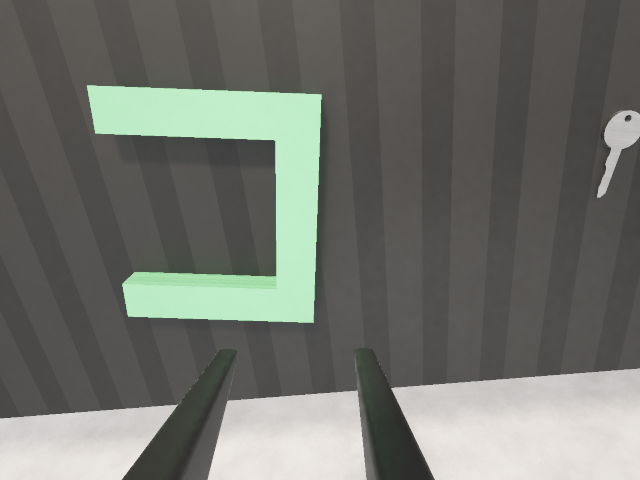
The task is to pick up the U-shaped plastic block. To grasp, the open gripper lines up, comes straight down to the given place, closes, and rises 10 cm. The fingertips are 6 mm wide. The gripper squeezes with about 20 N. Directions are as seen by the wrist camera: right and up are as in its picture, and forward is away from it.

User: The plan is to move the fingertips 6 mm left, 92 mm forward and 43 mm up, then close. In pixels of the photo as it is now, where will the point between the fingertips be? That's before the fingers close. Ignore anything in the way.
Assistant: [295, 234]

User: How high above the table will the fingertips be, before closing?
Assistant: 26 mm

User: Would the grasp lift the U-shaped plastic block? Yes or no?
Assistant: No
